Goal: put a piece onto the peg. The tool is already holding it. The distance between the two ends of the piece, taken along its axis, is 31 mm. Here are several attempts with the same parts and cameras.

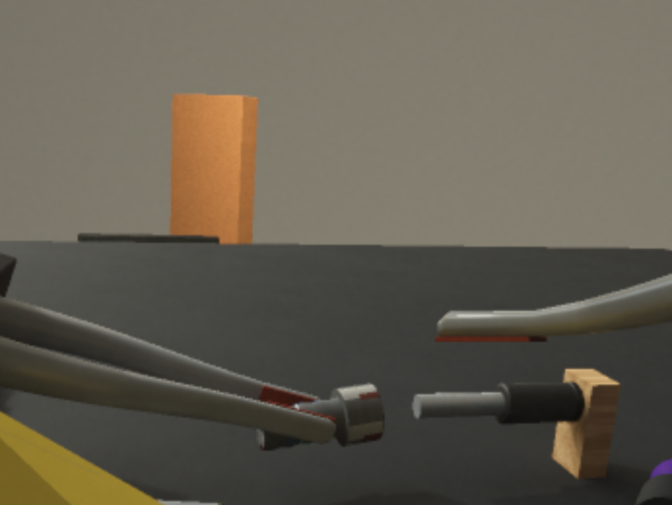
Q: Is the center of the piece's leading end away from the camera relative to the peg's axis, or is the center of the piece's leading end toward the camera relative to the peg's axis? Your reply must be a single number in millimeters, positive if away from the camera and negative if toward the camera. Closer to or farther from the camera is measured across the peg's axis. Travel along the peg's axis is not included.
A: 0.5
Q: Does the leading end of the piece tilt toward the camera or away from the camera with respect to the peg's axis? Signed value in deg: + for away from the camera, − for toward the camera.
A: 4
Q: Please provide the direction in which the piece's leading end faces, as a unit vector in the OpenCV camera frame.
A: [0.88, -0.11, 0.47]
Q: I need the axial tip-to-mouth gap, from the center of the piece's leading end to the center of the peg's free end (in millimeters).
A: 12.2

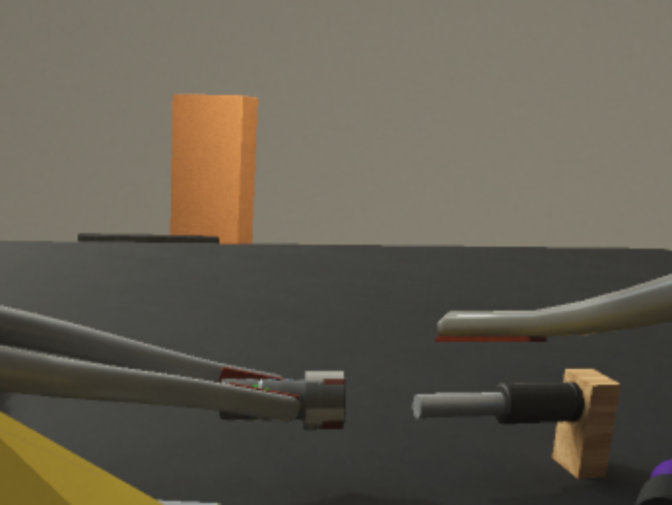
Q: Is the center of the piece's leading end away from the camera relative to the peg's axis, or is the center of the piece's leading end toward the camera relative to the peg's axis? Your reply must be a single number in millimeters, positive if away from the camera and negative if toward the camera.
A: -0.8
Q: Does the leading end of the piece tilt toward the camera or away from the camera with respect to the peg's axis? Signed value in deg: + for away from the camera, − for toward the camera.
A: -9
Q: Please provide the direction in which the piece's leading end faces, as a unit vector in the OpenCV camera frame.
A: [0.97, 0.03, 0.26]
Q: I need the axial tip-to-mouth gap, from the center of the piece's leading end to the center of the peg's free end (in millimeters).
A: 21.1

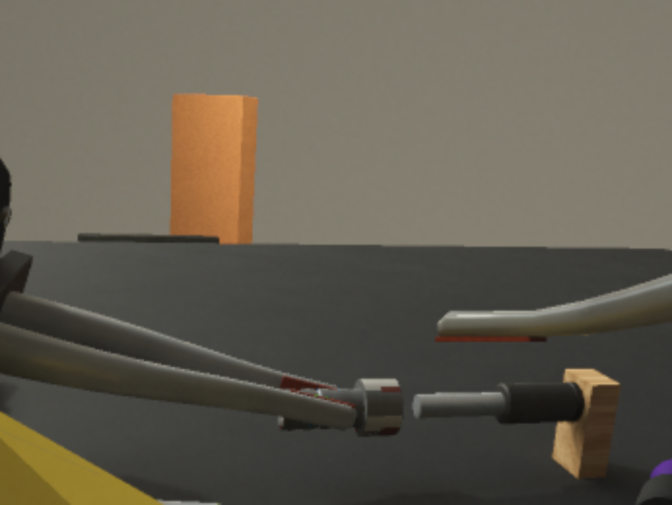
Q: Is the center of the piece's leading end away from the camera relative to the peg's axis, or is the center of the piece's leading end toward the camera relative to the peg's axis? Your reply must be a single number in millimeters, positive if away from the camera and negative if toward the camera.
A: 0.0
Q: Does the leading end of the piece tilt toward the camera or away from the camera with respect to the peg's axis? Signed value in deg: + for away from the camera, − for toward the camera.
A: 0
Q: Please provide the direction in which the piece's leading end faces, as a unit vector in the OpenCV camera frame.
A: [0.91, 0.01, 0.41]
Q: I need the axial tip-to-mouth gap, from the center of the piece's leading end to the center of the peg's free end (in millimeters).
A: 6.5

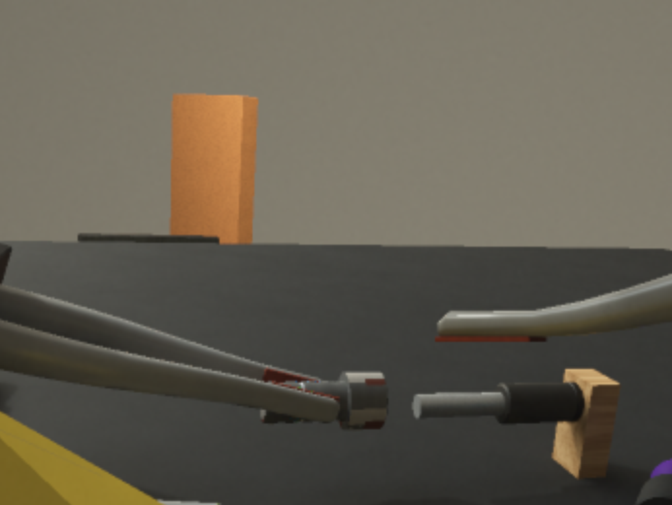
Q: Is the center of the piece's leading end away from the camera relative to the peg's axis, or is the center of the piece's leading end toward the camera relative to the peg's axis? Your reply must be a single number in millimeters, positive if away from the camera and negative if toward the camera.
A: -1.7
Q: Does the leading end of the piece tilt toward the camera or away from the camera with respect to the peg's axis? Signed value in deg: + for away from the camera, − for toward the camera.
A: 0
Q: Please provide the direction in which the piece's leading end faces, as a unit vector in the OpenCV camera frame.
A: [0.91, 0.01, 0.41]
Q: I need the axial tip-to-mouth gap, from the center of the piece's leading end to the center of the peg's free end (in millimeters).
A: 11.2

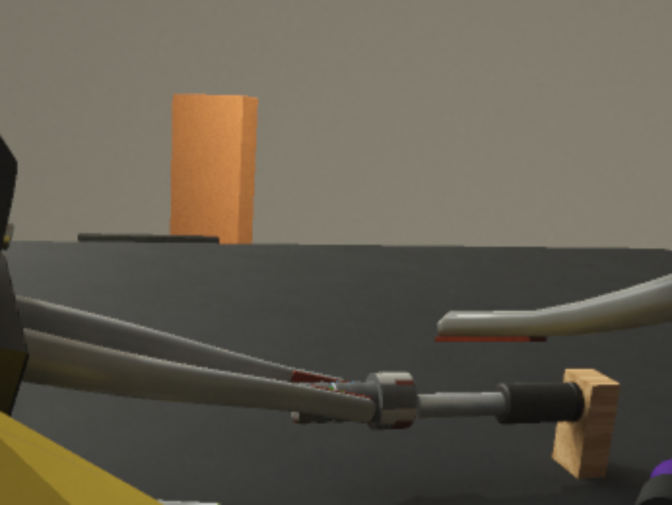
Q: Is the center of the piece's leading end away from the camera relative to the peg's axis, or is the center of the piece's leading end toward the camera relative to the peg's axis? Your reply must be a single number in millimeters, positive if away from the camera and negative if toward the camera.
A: -1.0
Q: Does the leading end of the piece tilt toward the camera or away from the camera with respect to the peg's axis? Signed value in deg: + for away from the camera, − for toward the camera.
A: 3
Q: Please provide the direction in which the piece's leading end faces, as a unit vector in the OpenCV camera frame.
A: [0.89, 0.01, 0.46]
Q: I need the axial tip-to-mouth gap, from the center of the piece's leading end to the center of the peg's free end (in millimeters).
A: 3.3

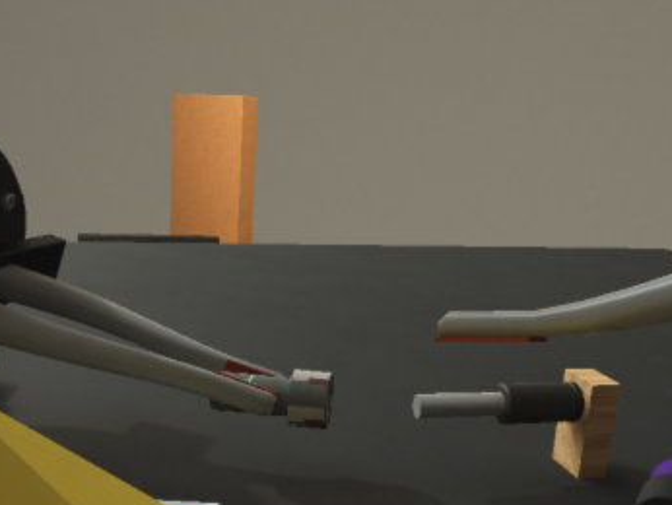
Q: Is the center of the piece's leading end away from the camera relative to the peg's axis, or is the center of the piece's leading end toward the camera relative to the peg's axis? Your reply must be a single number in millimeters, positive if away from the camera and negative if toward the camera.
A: 6.0
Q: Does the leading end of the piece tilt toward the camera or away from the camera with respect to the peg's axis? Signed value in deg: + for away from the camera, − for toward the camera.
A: -19
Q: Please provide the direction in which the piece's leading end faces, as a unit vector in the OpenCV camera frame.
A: [0.99, 0.10, 0.07]
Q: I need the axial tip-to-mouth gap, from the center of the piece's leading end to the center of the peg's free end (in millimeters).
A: 23.2

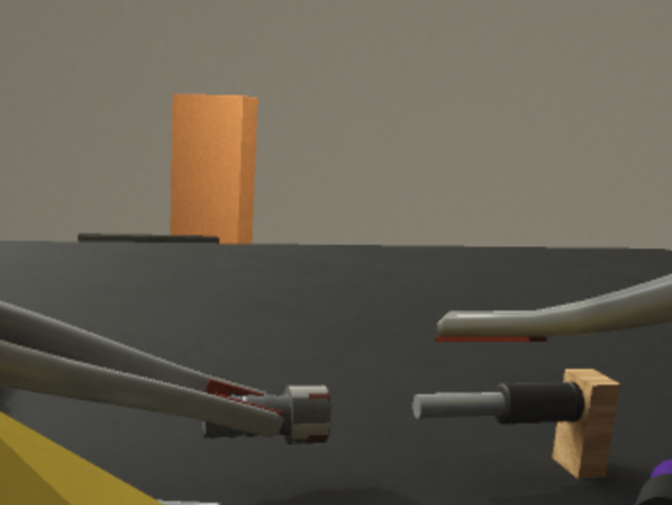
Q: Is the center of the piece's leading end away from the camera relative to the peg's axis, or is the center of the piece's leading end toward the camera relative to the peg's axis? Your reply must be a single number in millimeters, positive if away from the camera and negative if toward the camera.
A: 4.4
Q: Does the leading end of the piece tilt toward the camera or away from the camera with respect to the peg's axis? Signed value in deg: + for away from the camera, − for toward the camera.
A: 0
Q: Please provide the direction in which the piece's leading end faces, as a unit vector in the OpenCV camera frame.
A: [0.91, 0.01, 0.41]
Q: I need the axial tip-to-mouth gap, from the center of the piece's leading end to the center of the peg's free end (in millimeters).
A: 24.9
